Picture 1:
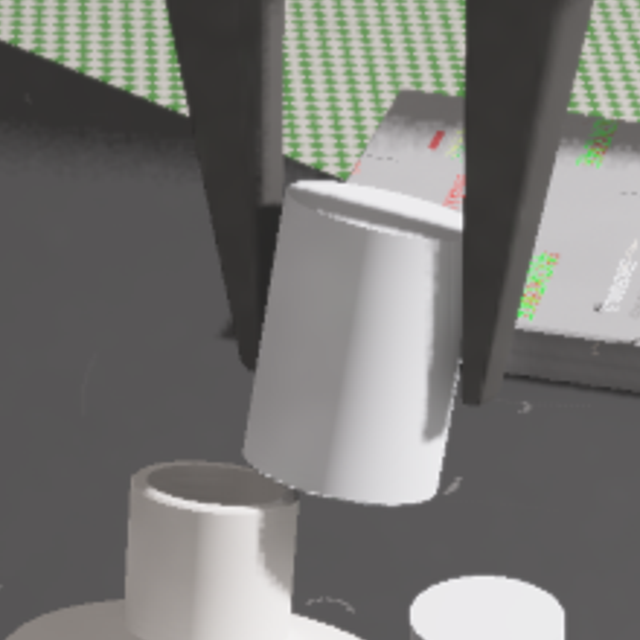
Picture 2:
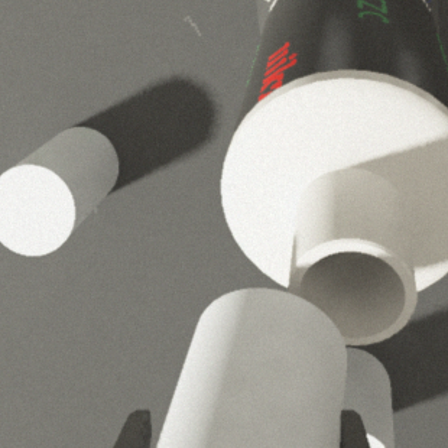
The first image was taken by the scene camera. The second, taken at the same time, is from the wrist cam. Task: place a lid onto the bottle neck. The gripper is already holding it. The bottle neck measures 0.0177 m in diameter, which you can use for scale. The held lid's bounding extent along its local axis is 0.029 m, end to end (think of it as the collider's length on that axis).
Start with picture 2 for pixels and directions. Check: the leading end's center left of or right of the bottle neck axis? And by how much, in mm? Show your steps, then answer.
Leading end at (271,347), bottle neck at (352,295)
Gap along the axis ≈ 2.2 mm
Pushed straight on, it lands at (272,334)
Its miss has a component of 76.8 px left
Scale that way ≈ 7.24 px/mm
Offset = 76.8 / 7.24 = 10.6 mm
Final answer: left, 10.6 mm
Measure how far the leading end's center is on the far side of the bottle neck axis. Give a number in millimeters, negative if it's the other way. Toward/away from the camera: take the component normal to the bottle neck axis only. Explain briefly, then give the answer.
Picture 2: leading end at (271,347), bottle neck at (352,295)
Picture 1: leading end at (340,473), bottle neck at (215,485)
Let g be the gap along the axis, d the offset away from picture 2's camera, and s the offset to the right in picture 2
s ≈ -10.6 mm
In picture 2 it looks 6.7 mm out along the axis: 0.68 g + 0.73 d + 0.05 s = 6.7
In picture 1 it looks 2.6 mm out along the axis: 0.96 g + 0.25 d + 0.14 s = 2.6
Solving: g = 2.2 mm, d = 7.8 mm
Final answer: 7.8
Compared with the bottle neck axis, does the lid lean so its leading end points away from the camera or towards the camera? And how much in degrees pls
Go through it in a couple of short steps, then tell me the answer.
Leading end at (271,347)
10 mm back along its center line: (256,417)
If it were straight, that would be at (262,416)
The difference has a component of 2.8 px away from the camera
At about 6.24 px/mm, that's 2.8 / 6.24 = 0.4 mm
Its back end leans asin(0.4 / 10) = 2° that way, so its leading end points towards the camera
Final answer: towards, 2°
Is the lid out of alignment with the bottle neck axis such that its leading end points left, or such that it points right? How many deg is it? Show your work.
Leading end at (271,347)
10 mm back along its center line: (256,417)
If it were straight, that would be at (262,416)
The difference has a component of 6.3 px left
At about 8.09 px/mm, that's 6.3 / 8.09 = 0.8 mm
Its back end leans asin(0.8 / 10) = 5° that way, so its leading end points right
Final answer: right, 5°
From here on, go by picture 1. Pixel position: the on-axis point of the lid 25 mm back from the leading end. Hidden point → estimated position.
(379,248)
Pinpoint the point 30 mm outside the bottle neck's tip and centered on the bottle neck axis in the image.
(232,207)
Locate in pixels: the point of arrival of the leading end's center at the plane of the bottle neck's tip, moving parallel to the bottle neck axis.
(338,492)
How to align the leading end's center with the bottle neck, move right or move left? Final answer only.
left
